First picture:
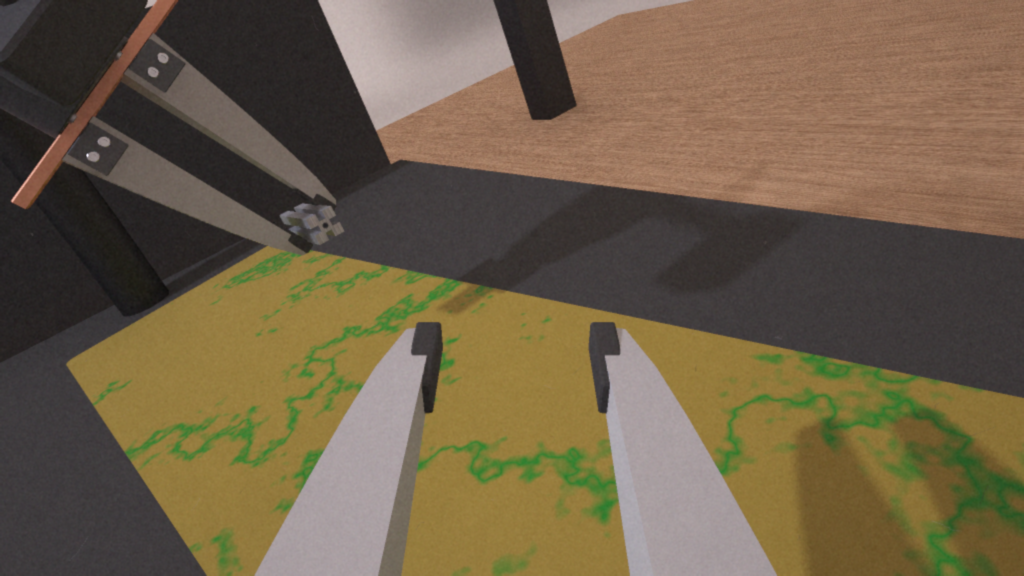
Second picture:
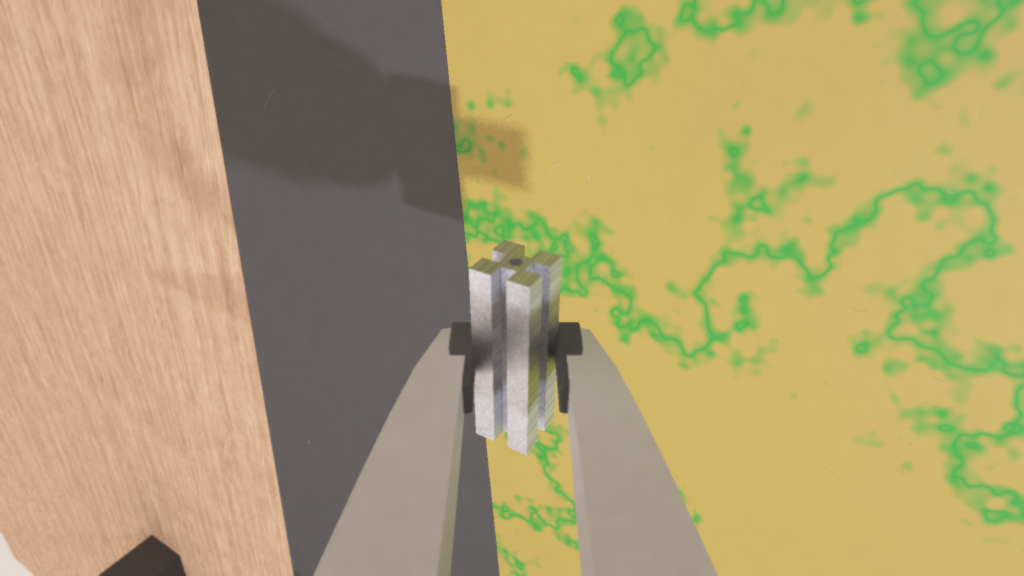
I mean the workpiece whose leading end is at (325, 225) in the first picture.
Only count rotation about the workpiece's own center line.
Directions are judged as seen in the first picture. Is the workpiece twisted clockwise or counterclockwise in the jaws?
clockwise

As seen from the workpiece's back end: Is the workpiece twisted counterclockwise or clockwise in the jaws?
counterclockwise
